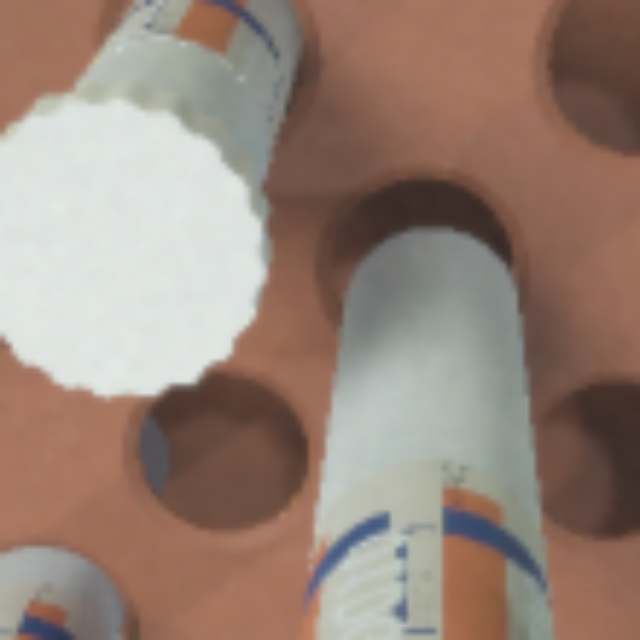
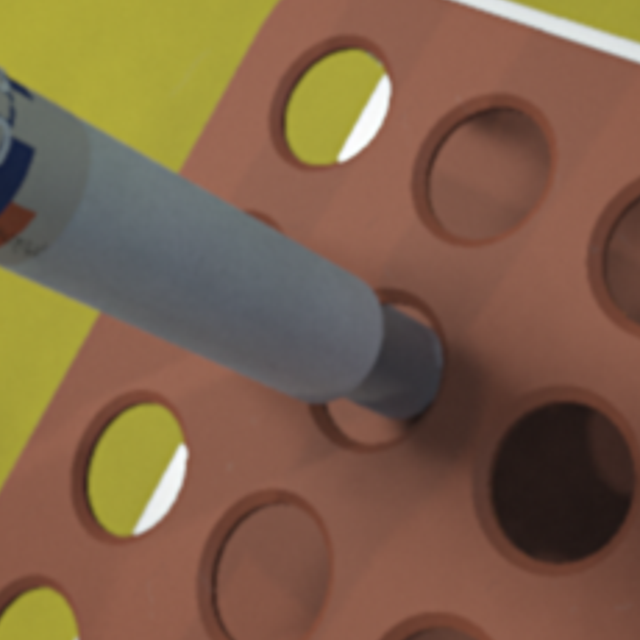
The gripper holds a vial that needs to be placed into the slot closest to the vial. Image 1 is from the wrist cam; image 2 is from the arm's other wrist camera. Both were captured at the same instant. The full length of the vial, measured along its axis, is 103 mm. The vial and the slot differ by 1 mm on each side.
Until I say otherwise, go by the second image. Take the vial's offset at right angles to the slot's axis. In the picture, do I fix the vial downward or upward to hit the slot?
Fix it downward in the picture.
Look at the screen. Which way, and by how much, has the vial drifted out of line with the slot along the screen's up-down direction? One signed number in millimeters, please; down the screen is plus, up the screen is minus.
-0.8 mm
